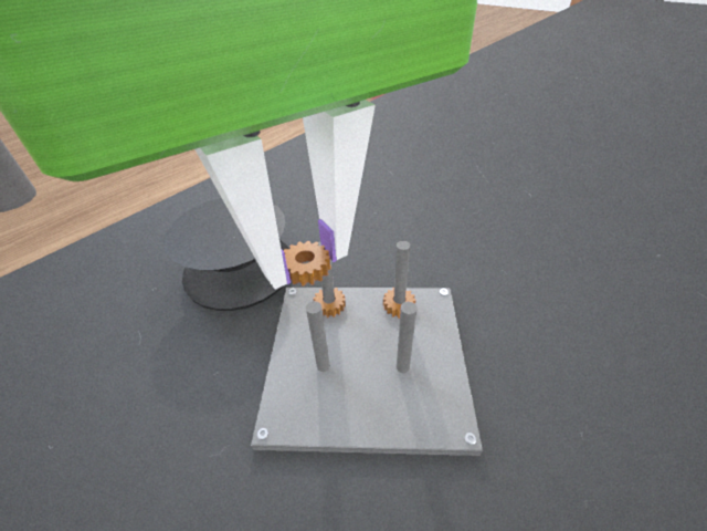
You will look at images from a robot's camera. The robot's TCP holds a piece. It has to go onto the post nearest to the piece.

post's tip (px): (313, 307)
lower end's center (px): (306, 268)
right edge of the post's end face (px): (321, 305)
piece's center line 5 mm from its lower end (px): (305, 260)
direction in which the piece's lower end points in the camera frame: [0.04, 0.72, 0.69]
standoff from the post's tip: 27.1 mm
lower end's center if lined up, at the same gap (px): (307, 269)
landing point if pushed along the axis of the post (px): (313, 306)
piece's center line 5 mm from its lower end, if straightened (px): (305, 260)
